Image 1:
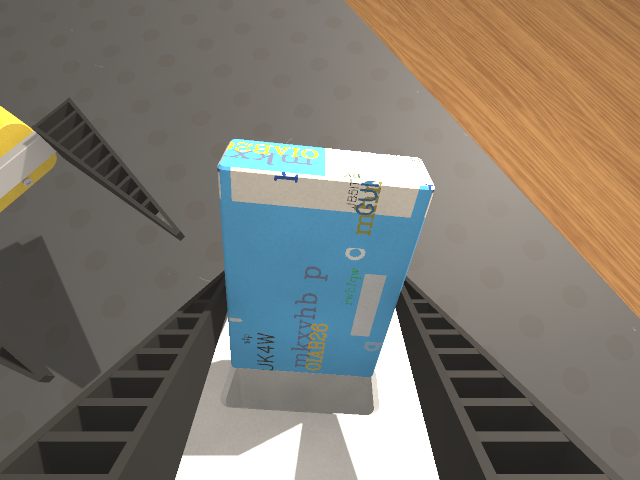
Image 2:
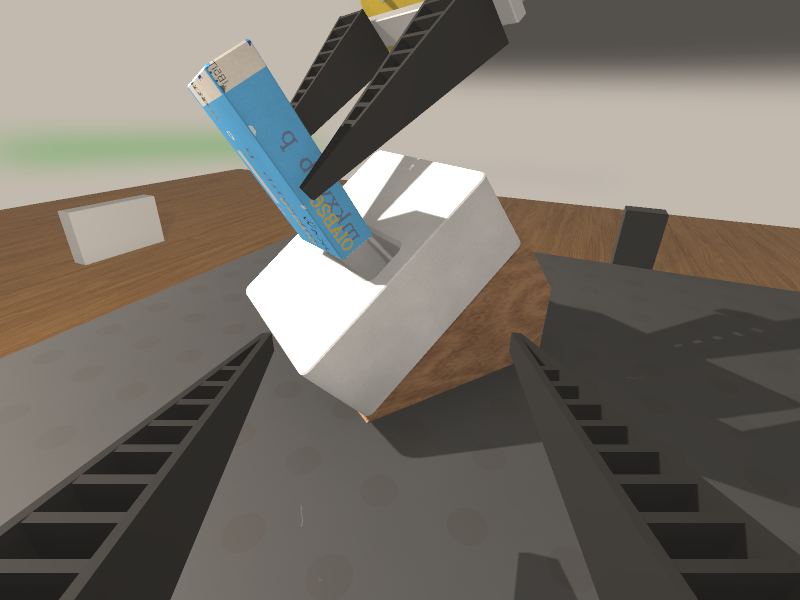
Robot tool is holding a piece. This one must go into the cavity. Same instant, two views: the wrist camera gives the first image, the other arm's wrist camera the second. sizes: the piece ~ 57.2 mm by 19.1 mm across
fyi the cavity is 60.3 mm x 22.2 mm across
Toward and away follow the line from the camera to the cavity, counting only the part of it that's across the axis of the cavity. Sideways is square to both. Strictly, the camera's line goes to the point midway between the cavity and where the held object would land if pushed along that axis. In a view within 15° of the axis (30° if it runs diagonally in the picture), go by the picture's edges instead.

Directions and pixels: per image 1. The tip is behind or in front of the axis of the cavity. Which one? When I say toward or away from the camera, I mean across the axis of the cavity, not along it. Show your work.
Image 1: tip at x=303, y=353, cavity at x=301, y=384
Image 2: tip at x=334, y=237, cavity at x=356, y=245
Let g be the gap along the axis, d the offset away from image 1's camera, and s the offset to the right in image 1
s ≈ 1.0 mm
In image 1 it looks 12.3 mm out along the axis: 0.65 g + 0.76 d = 12.3
In image 2 it looks 10.5 mm out along the axis: 0.86 g - 0.12 d + 0.5 s = 10.5
Solving: g = 12.4 mm, d = 5.6 mm
Final answer: Behind
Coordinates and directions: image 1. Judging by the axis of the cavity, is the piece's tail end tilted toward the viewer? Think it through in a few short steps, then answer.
If it were straight, the piece would be seen about 45° from end-on
It's seen about 36° from end-on
Its tail end leans 45 - 36 = 9° toward the viewer, so its tip points away from the viewer
Final answer: Yes
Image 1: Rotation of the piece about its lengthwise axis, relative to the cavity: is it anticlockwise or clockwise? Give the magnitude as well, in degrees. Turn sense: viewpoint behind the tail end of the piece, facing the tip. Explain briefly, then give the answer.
Across its tip, its midline runs from x=236, y=348 to x=369, y=358
Matched to the cavity, that would run from x=237, y=345 to x=369, y=361
So it's rolled about 3° anticlockwise
Final answer: 3 deg anticlockwise
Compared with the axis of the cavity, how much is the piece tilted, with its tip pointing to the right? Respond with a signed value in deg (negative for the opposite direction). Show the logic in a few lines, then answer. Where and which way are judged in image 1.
Tip at x=303, y=353
50 mm back along its center line: x=315, y=263
If it were straight, that would be at x=304, y=249
The difference has a component of 10.6 px to the right
At about 2.88 px/mm, that's 10.6 / 2.88 = 3.7 mm
Its tail end leans asin(3.7 / 50) = 4° that way, so its tip points to the left
Final answer: -4
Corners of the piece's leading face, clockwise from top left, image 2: x=303, y=239, x=326, y=219, x=372, y=235, x=344, y=260
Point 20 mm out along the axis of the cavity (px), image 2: x=333, y=220
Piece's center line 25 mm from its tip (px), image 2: x=306, y=197
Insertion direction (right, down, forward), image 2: [0.53, 0.55, 0.65]
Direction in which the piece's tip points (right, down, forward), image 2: [0.46, 0.70, 0.55]
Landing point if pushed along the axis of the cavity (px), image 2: x=349, y=252
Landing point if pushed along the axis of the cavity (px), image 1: x=303, y=374
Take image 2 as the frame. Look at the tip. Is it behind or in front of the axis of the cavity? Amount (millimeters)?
0.2 mm in front
